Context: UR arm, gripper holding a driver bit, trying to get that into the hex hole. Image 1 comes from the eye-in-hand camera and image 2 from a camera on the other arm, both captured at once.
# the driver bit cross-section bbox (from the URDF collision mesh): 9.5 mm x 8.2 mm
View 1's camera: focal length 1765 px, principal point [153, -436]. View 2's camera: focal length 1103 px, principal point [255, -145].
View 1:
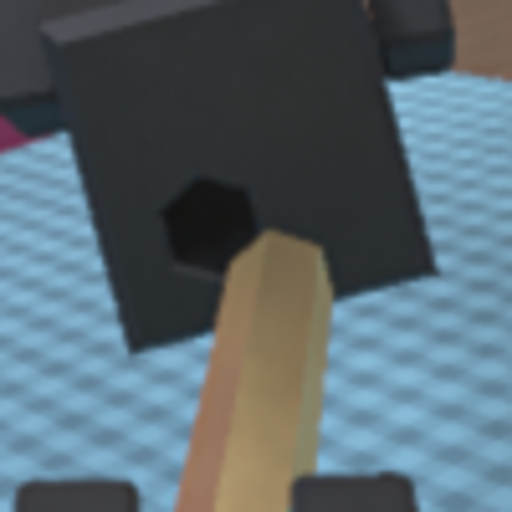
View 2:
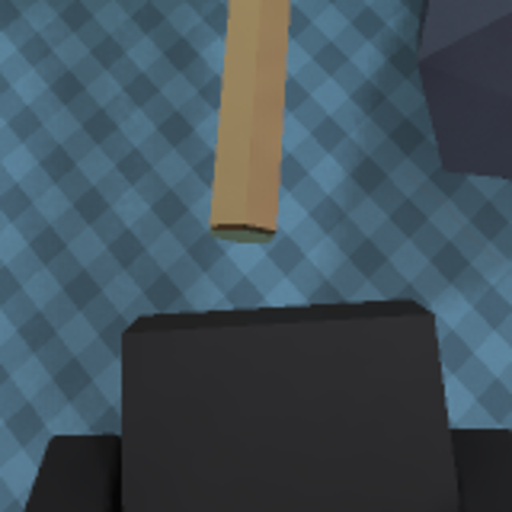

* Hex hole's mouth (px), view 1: [211, 229]
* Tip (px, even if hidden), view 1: [282, 278]
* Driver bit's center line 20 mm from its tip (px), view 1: [262, 397]
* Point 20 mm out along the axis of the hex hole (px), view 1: [215, 325]
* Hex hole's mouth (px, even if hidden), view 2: [299, 330]
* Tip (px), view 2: [241, 236]
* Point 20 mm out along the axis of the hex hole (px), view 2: [285, 160]
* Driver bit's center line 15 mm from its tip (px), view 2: [250, 117]
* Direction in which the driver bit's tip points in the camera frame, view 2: [-0.07, 0.86, -0.50]
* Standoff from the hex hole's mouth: 11.3 mm
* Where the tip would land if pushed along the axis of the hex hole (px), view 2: [247, 335]
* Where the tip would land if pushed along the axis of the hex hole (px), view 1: [276, 227]

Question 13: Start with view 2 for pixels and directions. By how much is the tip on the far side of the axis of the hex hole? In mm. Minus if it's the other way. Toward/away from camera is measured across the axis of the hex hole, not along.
+0.9

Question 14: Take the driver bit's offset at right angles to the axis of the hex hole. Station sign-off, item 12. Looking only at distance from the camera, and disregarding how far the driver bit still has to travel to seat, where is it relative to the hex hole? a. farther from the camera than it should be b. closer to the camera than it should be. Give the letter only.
a
